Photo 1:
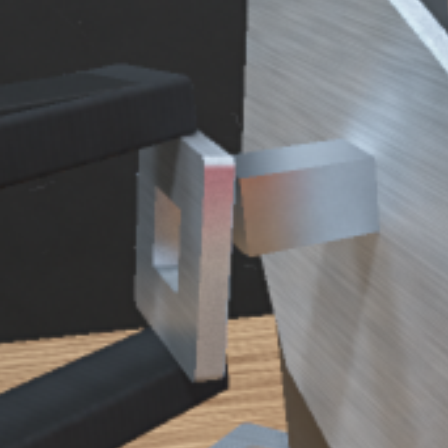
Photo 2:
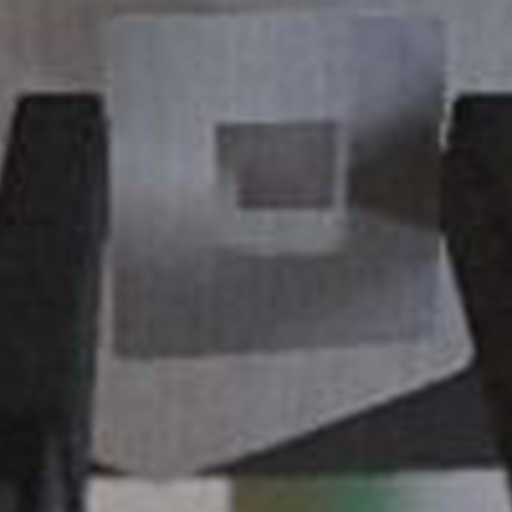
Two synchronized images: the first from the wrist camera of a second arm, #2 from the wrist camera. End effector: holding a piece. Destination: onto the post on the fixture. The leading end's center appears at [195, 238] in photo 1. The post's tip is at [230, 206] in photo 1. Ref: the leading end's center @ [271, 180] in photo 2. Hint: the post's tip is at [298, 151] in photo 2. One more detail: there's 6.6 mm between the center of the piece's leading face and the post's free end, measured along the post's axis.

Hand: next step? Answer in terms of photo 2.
Swing the piece's back end 9° left, pivoting on its leading end. Shift the piece 3 mm right and 2 mm up in the image. Then guide it straight on.
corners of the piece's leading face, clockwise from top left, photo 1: [168, 106], [237, 158], [224, 382], [161, 302]
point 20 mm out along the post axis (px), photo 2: [319, 188]
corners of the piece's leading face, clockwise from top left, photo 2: [103, 15], [430, 13], [420, 328], [107, 348]
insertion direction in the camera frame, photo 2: [0.00, -0.12, 0.99]
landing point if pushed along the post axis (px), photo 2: [266, 168]
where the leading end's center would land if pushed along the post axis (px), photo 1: [236, 230]
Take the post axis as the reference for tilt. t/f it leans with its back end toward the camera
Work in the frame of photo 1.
true
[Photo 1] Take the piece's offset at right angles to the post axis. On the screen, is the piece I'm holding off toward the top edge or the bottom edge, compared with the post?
bottom
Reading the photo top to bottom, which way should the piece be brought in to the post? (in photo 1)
Toward the top
